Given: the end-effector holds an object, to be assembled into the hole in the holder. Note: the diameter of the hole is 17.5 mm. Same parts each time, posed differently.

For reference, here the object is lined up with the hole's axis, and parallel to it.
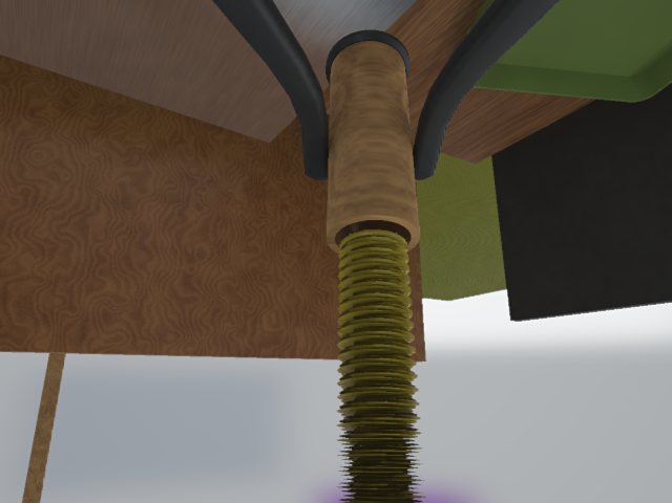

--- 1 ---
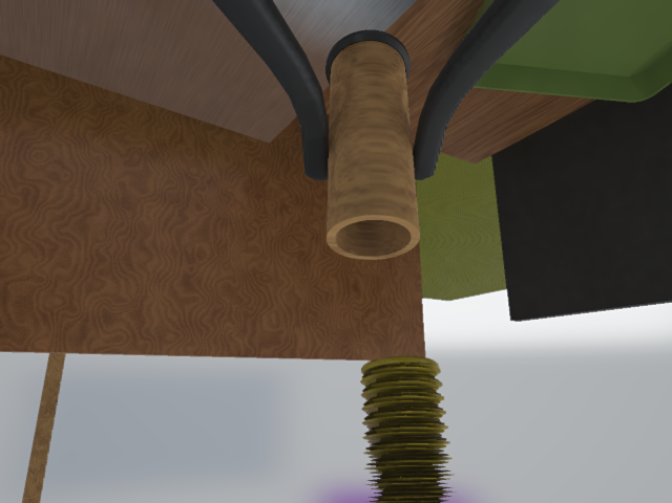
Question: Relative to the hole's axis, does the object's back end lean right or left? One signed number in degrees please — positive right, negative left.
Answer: 1.7
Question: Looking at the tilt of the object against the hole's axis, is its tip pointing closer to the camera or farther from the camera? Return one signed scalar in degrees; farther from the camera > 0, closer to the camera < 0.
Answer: 2.6
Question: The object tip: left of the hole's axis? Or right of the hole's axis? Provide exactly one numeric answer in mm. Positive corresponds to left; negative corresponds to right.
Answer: -4
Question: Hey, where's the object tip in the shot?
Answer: (399, 366)

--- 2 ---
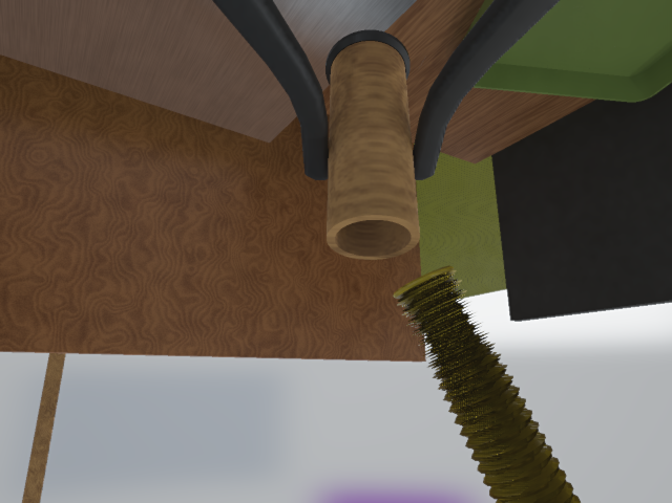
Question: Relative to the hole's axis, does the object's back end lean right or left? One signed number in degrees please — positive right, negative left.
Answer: 22.7
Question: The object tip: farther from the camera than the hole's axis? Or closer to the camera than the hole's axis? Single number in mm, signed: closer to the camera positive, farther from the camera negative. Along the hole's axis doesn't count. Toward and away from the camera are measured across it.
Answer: -7
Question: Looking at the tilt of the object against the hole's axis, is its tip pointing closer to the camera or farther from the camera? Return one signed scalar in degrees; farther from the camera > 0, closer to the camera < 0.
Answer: -14.5
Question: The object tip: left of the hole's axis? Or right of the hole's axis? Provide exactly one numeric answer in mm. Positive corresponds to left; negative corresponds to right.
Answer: -11
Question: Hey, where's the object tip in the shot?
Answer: (422, 280)

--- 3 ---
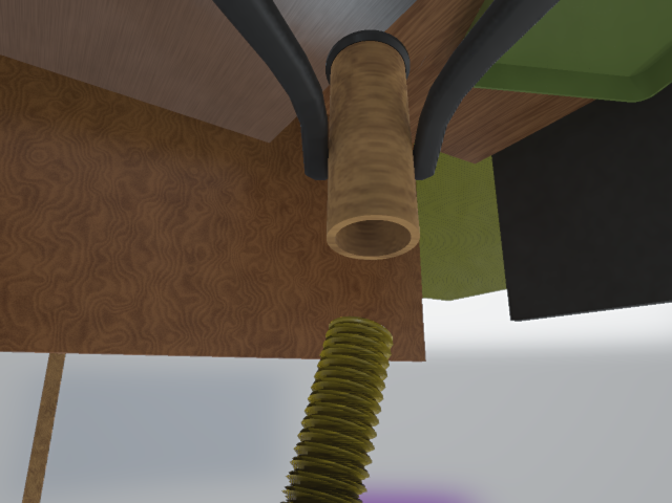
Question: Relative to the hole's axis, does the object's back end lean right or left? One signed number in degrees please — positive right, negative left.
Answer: -12.2
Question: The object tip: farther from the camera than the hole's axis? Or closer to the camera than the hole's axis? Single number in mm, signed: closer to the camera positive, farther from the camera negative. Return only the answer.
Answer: -12
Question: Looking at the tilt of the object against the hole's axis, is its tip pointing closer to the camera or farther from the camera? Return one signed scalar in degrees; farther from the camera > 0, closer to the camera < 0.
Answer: 10.7
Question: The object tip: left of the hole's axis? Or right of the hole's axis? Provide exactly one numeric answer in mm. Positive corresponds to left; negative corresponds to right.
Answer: 3
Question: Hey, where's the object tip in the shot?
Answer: (360, 332)

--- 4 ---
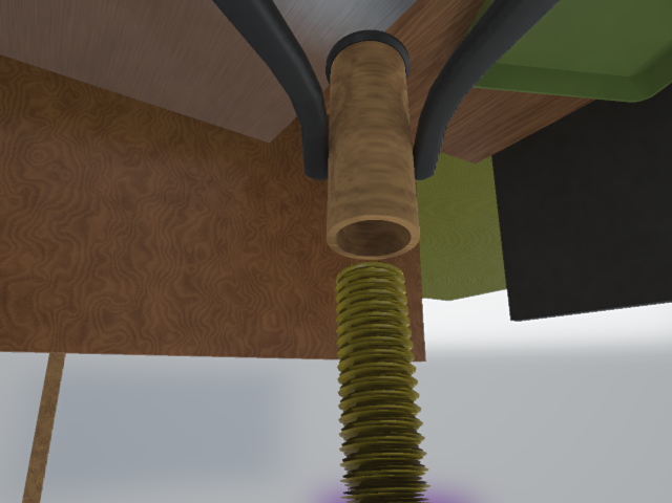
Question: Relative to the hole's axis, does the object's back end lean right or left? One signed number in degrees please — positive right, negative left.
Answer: 2.4
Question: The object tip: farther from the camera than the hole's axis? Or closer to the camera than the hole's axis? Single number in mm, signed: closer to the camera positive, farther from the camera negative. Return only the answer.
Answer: -3
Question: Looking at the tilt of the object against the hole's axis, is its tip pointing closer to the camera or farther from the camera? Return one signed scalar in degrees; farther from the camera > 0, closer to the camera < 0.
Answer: 6.2
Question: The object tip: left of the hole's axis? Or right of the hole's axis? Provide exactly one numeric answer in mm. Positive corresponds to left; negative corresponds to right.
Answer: 1
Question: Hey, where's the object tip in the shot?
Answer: (369, 277)

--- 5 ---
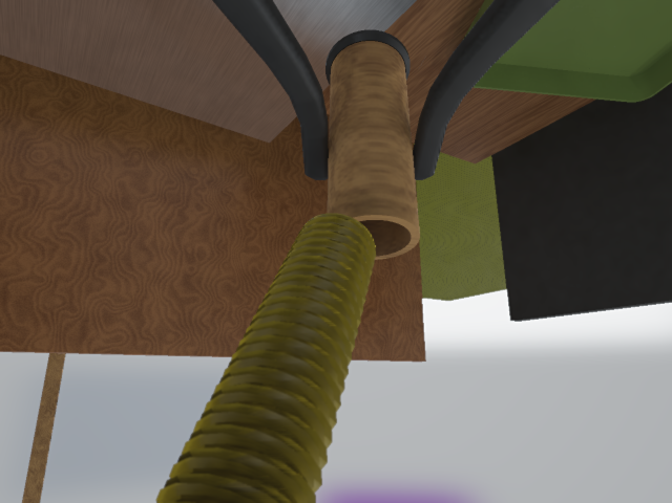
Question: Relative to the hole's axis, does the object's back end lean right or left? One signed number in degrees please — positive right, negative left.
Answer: -10.1
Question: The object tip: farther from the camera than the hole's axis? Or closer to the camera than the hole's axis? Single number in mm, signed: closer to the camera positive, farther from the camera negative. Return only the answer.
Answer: 13
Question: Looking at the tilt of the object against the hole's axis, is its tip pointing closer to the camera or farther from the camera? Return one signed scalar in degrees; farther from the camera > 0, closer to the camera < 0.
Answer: 29.0
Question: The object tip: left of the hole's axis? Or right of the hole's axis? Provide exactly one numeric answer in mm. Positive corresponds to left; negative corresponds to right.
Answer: 8
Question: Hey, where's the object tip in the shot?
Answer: (336, 246)

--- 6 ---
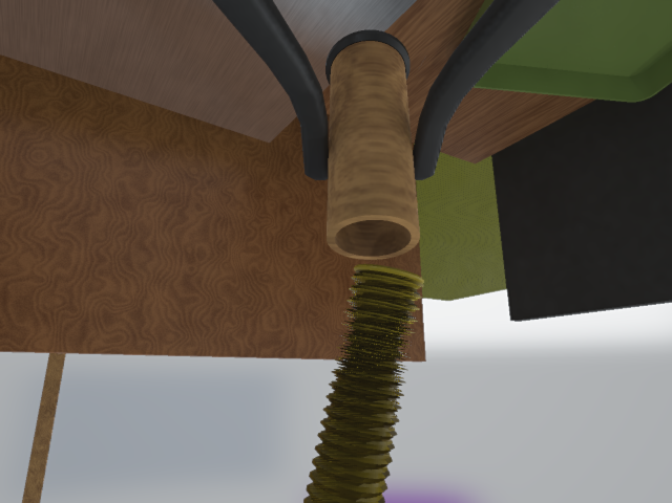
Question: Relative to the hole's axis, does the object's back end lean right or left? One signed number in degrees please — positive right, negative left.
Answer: -13.3
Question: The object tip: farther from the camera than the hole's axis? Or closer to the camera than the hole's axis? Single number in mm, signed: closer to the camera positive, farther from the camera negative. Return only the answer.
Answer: 1
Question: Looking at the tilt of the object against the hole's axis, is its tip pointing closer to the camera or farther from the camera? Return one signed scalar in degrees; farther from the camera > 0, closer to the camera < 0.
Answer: -14.9
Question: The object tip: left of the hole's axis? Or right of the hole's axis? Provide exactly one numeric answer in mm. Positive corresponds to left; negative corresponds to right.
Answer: -3
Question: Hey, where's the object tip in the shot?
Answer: (388, 272)

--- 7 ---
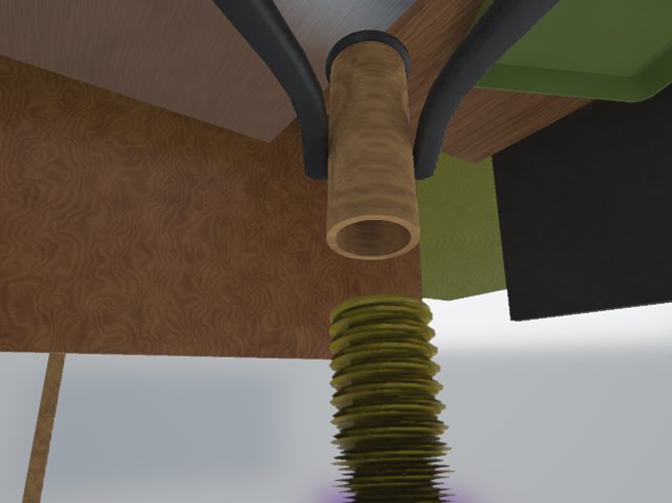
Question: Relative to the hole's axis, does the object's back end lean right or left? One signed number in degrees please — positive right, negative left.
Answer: 2.2
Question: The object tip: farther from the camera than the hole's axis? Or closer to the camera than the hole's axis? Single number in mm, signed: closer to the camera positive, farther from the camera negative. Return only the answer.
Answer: 24
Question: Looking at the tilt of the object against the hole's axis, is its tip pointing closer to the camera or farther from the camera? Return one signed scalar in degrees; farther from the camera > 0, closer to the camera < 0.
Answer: 2.4
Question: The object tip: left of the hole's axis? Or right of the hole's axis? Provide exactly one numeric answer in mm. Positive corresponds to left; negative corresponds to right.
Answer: -1
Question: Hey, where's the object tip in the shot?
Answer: (379, 312)
